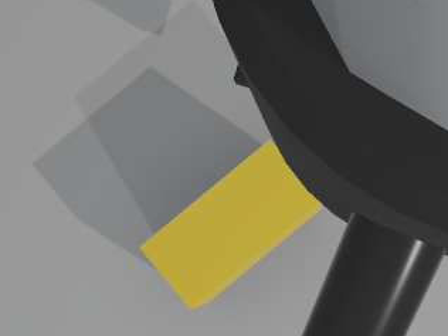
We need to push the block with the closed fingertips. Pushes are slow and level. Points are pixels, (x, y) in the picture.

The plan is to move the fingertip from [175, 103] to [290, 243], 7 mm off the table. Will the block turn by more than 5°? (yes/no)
yes
